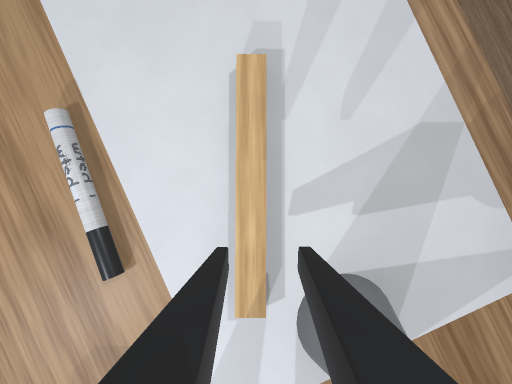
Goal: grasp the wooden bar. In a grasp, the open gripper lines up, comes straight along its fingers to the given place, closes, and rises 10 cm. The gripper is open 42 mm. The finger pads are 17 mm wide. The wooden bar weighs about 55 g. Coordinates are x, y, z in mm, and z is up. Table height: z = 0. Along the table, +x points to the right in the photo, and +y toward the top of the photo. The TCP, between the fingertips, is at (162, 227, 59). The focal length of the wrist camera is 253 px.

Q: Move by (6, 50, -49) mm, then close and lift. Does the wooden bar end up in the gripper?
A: No

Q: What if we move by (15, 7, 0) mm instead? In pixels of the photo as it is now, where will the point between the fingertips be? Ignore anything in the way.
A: (287, 245)

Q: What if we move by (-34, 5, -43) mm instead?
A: (217, 239)

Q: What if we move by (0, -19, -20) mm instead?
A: (262, 279)

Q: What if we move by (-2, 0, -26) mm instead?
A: (258, 249)

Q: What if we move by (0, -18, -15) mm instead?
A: (262, 279)
